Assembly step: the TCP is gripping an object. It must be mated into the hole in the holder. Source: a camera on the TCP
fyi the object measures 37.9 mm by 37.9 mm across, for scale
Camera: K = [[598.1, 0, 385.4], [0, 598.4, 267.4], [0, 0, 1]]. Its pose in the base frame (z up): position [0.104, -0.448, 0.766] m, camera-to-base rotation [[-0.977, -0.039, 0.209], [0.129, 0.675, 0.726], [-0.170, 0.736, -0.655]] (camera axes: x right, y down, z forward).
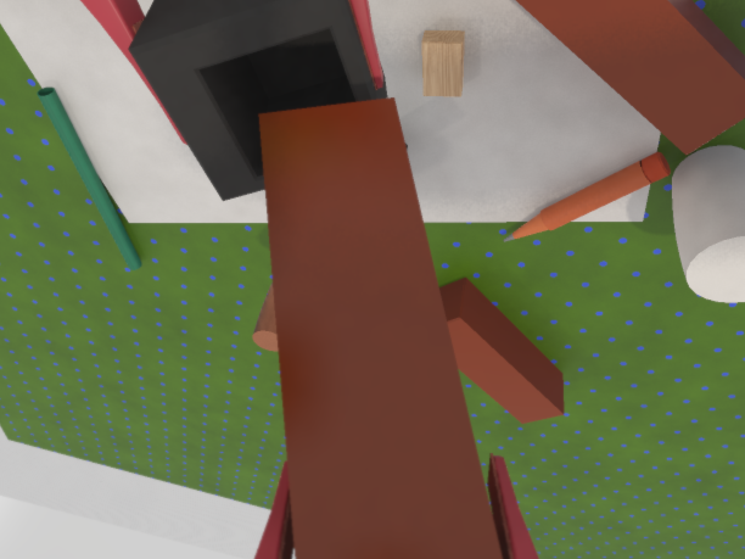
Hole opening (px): [290, 111]
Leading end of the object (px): [332, 147]
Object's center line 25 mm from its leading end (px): [342, 214]
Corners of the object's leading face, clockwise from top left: [263, 113], [389, 97], [389, 176], [283, 190]
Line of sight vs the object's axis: 49°
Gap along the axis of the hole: 10 mm
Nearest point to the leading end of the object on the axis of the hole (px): [288, 129]
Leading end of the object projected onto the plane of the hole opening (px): [332, 128]
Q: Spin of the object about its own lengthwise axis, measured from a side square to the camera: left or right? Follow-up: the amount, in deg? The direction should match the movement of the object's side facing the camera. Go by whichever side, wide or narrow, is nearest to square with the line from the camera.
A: 1° right
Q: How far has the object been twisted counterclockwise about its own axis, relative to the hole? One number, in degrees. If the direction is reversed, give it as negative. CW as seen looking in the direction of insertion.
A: -14
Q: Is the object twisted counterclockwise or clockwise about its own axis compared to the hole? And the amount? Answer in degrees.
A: 14° clockwise
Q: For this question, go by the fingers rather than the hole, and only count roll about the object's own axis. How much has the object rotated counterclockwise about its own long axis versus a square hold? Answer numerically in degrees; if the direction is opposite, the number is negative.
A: -1
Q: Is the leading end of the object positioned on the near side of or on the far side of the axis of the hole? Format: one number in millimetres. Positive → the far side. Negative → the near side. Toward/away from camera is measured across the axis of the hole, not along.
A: 5
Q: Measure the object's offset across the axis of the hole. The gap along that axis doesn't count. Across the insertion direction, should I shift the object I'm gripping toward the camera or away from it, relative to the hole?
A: I should shift it toward the camera.
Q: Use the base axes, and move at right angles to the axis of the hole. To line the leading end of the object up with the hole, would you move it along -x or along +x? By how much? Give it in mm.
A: 11 mm +x
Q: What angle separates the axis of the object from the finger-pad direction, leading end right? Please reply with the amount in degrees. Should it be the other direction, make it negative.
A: -9
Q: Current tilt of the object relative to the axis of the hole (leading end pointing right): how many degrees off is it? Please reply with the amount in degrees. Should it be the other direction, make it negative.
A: -8
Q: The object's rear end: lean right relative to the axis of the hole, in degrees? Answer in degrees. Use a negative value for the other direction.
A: 8
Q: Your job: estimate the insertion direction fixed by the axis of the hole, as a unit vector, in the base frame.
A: [0.24, 0.02, -0.97]
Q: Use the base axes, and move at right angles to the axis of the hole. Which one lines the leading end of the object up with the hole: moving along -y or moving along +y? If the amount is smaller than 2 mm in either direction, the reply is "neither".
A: -y
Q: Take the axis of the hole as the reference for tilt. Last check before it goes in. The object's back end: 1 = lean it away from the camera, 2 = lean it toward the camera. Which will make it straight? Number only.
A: 2
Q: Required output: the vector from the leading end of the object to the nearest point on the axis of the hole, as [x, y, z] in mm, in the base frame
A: [11.3, -8.5, 2.6]
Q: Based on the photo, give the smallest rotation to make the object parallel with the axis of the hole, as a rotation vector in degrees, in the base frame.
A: [16, 4, 4]
